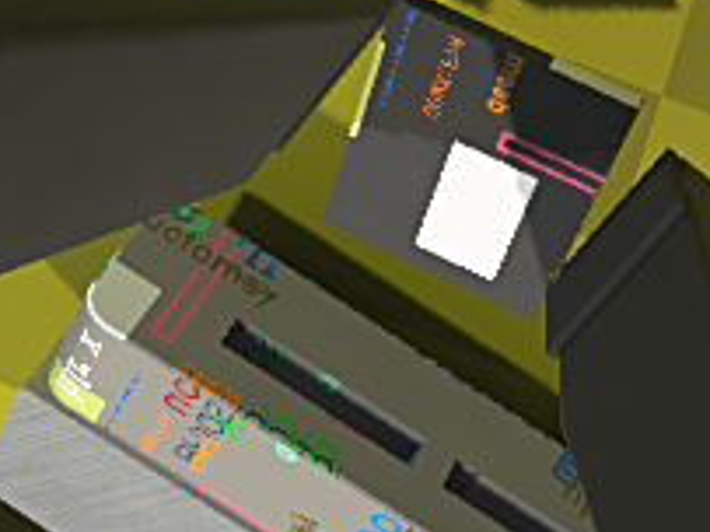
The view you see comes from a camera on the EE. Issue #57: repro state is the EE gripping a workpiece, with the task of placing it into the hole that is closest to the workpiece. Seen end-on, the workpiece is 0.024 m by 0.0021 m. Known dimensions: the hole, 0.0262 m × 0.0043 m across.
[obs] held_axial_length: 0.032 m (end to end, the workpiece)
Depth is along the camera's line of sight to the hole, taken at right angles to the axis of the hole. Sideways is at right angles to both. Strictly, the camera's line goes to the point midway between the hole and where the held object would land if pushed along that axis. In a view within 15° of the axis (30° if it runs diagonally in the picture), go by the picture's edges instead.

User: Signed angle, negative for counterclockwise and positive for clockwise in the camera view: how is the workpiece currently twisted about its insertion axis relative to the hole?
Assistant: -2°
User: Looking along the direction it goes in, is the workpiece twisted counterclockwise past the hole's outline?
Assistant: Yes.
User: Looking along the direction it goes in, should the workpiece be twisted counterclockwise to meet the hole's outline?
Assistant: No.
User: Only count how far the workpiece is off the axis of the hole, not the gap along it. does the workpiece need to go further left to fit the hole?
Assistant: yes
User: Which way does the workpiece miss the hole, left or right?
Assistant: right
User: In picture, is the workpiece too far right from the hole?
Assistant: Yes
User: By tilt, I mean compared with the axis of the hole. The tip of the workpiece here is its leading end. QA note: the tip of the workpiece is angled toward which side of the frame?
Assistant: Right
